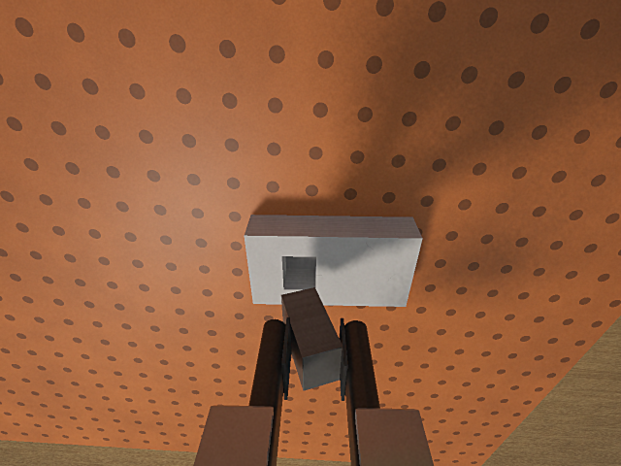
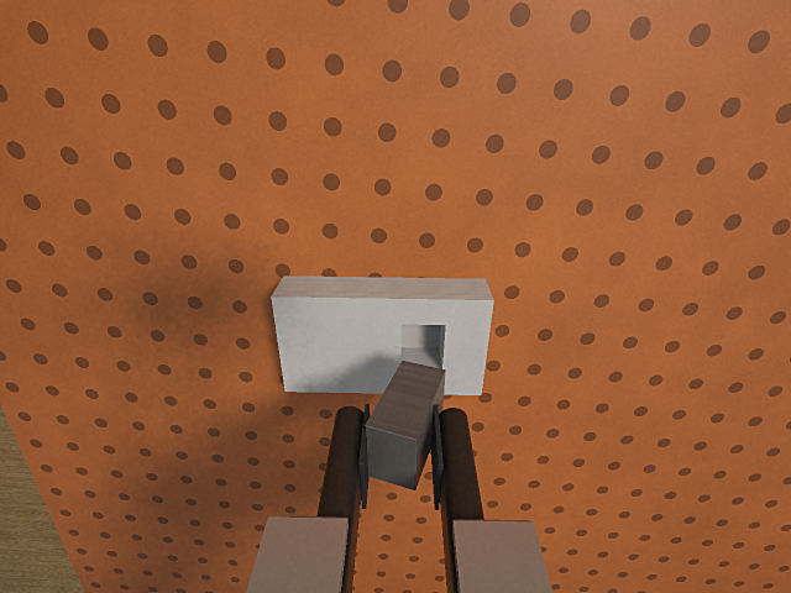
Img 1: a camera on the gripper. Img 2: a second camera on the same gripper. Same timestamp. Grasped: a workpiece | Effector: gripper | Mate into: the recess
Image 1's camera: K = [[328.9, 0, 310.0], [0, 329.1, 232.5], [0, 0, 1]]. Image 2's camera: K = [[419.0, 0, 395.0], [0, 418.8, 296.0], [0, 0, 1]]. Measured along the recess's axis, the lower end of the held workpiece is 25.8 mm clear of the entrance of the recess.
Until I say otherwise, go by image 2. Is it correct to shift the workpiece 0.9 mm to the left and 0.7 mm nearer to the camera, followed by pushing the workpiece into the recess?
No. That move goes the wrong way. Tilt the workpiece's tail end 19° to the right, pivoting on its tip. Shift the workpiece 0.9 mm to the right and 0.7 mm nearer to the camera. Then guide it straight in.
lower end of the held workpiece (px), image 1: (298, 307)
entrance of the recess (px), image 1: (299, 273)
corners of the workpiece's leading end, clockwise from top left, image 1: (280, 294), (314, 286), (314, 318), (283, 326)
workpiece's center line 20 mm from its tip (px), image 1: (310, 339)
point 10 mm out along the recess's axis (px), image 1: (298, 286)
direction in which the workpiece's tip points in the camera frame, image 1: [-0.30, -0.54, 0.79]
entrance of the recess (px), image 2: (422, 348)
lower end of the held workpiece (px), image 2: (422, 388)
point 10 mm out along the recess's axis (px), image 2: (423, 362)
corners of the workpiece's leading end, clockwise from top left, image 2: (402, 359), (445, 369), (442, 416), (402, 405)
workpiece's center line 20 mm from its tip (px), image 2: (406, 424)
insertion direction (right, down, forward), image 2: [0.02, -0.46, 0.89]
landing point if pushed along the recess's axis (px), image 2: (420, 350)
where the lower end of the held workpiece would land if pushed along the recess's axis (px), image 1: (300, 272)
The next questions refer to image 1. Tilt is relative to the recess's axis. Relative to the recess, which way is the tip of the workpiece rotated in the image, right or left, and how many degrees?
Left, 19 degrees
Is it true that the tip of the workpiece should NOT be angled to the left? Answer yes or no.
yes
